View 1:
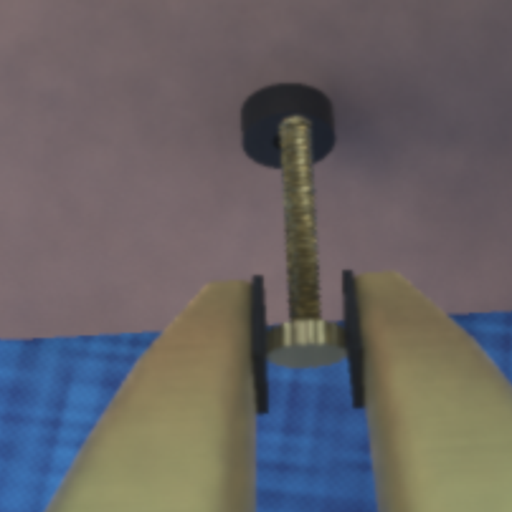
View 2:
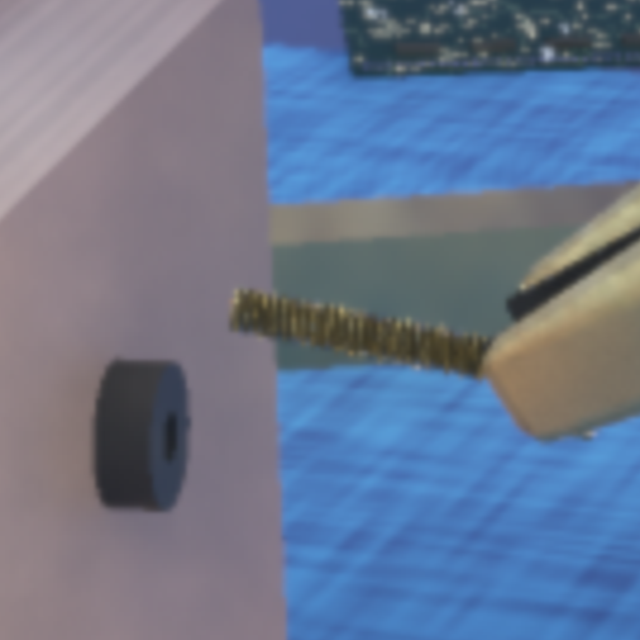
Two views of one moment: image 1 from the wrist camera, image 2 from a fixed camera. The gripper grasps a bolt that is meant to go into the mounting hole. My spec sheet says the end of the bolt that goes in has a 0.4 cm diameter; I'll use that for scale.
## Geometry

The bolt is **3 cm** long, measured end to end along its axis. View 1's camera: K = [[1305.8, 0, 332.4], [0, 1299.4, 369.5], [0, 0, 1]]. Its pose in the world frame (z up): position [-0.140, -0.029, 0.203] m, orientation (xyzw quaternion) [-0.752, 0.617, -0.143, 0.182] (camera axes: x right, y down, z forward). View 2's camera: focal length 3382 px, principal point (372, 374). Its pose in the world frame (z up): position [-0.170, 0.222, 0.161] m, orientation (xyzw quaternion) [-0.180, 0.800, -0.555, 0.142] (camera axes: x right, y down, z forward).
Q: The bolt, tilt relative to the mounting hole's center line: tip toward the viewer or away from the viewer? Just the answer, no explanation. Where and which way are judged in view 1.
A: Toward

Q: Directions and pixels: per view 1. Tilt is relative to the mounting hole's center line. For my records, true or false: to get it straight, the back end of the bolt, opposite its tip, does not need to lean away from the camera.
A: True

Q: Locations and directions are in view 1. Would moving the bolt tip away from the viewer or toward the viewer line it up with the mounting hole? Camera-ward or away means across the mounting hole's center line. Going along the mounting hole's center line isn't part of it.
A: Away

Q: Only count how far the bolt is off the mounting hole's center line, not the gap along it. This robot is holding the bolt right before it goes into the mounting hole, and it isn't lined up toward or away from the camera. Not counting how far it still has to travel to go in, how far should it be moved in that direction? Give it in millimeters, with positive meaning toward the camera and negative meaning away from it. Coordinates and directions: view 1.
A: -11.1 mm
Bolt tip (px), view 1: (295, 124)
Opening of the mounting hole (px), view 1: (288, 141)
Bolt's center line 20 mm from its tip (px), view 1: (303, 274)
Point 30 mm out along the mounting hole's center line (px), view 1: (299, 339)
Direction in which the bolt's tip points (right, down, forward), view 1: [-0.05, -0.95, 0.30]
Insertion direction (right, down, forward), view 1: [-0.06, -0.89, 0.45]
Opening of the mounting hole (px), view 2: (170, 436)
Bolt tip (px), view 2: (234, 308)
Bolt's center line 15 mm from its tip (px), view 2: (414, 344)
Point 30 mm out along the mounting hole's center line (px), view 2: (532, 454)
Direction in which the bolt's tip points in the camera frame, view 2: [-0.97, -0.20, 0.15]
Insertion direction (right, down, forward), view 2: [-0.98, -0.04, 0.20]
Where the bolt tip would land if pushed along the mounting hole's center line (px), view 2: (167, 305)
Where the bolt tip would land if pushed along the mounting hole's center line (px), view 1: (293, 88)

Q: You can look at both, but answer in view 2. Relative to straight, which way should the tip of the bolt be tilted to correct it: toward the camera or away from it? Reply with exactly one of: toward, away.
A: away

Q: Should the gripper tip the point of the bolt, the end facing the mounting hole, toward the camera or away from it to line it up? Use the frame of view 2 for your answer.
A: Away from it
